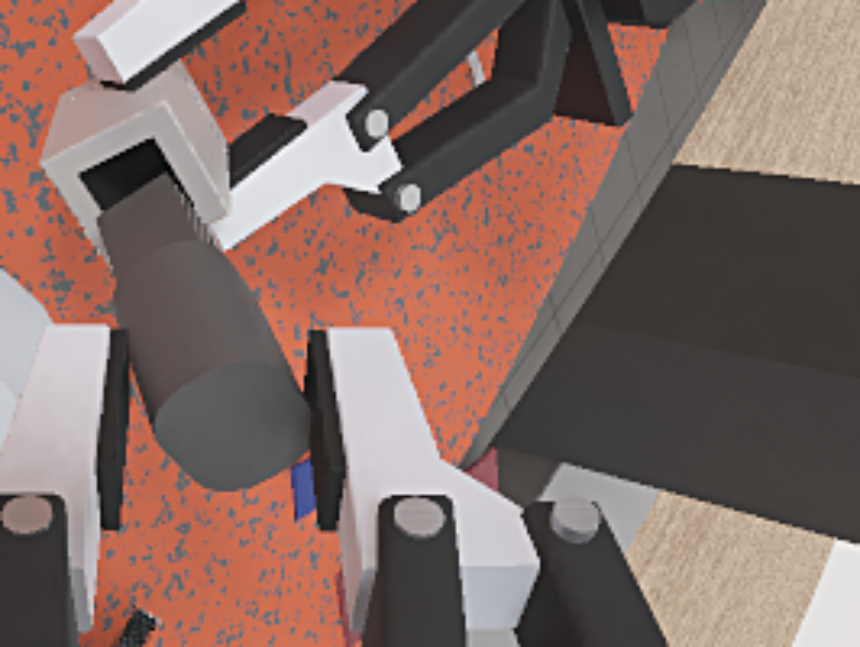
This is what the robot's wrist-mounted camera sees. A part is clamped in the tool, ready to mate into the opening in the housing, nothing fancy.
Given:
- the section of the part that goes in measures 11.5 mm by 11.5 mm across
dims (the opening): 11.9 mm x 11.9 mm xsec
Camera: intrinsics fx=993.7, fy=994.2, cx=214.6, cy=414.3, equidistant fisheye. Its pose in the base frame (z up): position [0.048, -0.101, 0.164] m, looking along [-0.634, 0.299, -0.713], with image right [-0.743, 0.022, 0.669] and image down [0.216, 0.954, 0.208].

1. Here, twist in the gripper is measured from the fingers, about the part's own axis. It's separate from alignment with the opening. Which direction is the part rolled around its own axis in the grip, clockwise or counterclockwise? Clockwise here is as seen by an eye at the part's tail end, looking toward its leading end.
counterclockwise
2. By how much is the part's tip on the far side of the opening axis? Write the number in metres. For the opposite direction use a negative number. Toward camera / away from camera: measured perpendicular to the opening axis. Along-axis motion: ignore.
0.0034
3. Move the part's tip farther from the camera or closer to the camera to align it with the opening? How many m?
closer, 0.0034 m
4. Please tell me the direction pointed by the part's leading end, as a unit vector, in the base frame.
[-0.37, -0.47, -0.80]
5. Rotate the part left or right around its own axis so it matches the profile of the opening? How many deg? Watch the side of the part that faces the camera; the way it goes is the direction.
right, 2.8 deg
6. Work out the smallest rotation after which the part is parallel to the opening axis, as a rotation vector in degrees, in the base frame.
[1, 14, -8]
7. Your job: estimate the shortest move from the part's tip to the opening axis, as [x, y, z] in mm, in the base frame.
[2.4, -3.4, -0.2]
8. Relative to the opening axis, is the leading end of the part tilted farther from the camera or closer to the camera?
closer
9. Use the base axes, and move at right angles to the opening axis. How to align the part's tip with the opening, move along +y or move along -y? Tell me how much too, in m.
-y, 0.0034 m
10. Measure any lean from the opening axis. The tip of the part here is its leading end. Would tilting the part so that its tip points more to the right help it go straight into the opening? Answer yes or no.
yes
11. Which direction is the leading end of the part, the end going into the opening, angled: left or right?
left
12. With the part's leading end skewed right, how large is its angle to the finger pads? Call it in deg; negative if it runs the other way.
-15.4
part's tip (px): [151, 220]
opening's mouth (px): [136, 189]
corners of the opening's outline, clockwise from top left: [76, 174], [153, 136], [194, 205], [120, 240]
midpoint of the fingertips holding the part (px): [217, 360]
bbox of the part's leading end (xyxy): [97, 172, 203, 265]
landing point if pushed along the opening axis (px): [151, 212]
